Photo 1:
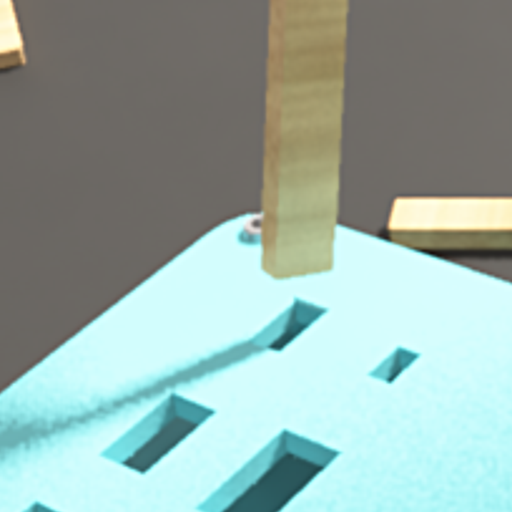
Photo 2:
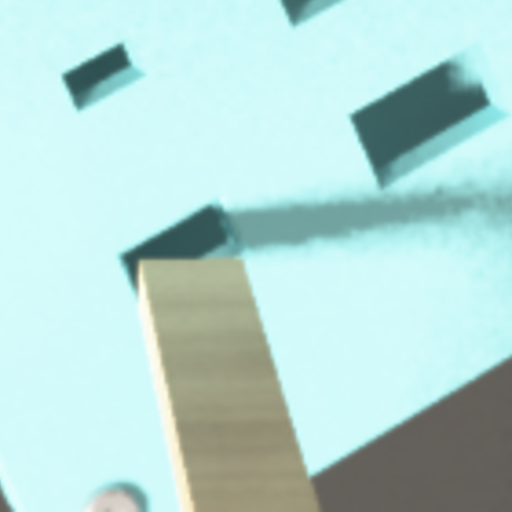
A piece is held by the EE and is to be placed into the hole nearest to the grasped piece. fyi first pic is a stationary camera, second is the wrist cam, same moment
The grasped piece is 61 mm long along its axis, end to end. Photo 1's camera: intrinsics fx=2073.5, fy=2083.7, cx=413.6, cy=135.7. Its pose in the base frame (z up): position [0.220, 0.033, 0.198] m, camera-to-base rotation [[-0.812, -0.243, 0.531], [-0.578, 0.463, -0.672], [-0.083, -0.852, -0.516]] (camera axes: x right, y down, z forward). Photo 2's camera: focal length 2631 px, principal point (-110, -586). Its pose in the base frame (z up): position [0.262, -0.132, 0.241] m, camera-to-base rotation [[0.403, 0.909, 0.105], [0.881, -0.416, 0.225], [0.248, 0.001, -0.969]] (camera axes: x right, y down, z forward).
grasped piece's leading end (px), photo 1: (296, 273)
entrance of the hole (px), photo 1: (286, 324)
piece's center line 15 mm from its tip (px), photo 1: (303, 135)
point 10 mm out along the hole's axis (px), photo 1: (275, 245)
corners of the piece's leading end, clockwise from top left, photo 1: (259, 272), (318, 262), (334, 273), (274, 283)
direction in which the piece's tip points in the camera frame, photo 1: [-0.06, 0.95, 0.30]
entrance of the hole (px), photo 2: (184, 255)
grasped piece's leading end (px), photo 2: (190, 280)
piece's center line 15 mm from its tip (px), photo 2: (219, 394)
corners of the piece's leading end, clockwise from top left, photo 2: (138, 257), (242, 255), (242, 302), (138, 304)
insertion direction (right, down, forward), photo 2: [-0.25, 0.00, 0.97]
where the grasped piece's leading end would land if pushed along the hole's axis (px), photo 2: (159, 252)
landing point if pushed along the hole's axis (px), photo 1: (303, 319)

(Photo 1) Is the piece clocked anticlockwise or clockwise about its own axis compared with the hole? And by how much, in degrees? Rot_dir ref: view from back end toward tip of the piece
22.5 deg clockwise

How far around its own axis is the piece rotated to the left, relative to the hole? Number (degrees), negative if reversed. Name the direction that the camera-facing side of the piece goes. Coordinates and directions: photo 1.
22.5

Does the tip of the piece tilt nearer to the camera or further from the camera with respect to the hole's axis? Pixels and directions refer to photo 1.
nearer

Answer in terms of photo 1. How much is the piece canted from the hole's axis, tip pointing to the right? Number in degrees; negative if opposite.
-9.7

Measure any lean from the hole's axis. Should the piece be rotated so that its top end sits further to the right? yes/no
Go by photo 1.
no

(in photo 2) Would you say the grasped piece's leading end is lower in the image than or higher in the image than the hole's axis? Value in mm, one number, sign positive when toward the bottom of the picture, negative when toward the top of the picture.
-0.3

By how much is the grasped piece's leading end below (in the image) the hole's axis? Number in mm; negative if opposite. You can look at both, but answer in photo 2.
-0.3
